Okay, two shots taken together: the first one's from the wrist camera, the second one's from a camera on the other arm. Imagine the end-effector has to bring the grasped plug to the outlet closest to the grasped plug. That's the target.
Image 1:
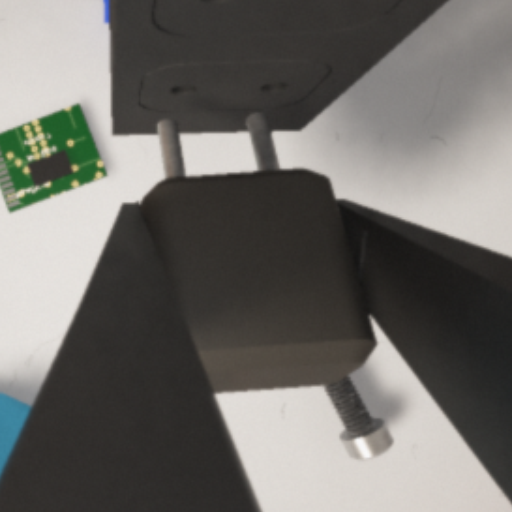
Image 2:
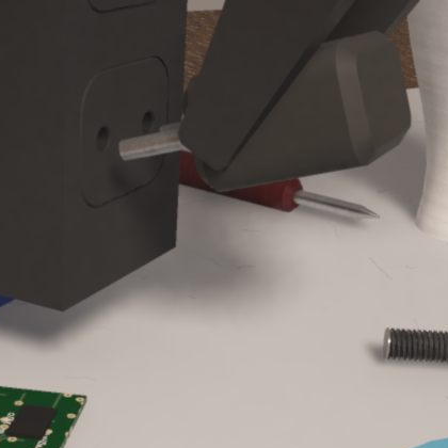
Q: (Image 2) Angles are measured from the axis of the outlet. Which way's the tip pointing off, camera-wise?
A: Away from the camera.

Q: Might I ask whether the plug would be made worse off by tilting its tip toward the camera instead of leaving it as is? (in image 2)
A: No

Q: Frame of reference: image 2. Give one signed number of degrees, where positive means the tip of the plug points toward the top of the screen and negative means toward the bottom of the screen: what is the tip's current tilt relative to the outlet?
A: -20

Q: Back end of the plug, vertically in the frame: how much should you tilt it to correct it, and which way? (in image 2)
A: 20°, down

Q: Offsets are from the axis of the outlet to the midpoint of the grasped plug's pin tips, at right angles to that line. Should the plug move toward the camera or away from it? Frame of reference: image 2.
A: away

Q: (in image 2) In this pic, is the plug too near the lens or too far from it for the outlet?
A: Too near

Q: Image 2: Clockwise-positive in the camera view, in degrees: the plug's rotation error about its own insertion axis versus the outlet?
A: 2°

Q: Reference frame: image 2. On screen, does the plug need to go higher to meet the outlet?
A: Yes

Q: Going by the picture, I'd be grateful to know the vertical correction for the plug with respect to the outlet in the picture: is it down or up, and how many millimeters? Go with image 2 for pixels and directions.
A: Up, 2.0 mm
